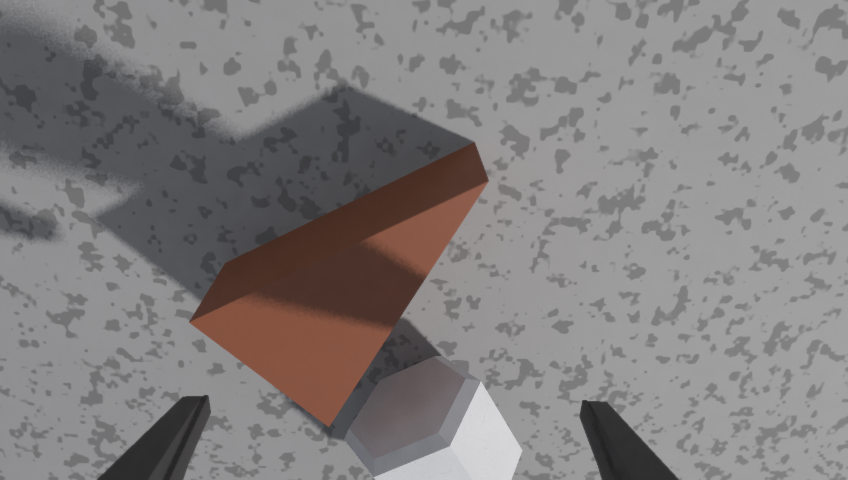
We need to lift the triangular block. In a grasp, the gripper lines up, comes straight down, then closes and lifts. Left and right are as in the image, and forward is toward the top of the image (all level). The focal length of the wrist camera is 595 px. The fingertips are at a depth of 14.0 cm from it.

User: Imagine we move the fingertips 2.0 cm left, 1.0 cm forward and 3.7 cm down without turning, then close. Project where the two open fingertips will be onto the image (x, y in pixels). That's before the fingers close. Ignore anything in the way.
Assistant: (171, 288) and (480, 294)

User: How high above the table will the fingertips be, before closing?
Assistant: 1.1 cm

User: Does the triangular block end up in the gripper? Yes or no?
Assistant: Yes

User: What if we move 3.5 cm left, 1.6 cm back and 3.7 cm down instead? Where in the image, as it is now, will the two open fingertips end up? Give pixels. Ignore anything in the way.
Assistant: (138, 365) and (429, 369)

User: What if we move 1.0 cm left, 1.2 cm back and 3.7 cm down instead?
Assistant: (219, 351) and (510, 356)

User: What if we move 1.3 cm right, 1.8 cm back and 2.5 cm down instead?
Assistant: (291, 394) and (594, 397)

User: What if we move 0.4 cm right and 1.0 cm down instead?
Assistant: (239, 375) and (585, 379)

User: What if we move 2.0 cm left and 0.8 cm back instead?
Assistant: (132, 430) and (497, 434)
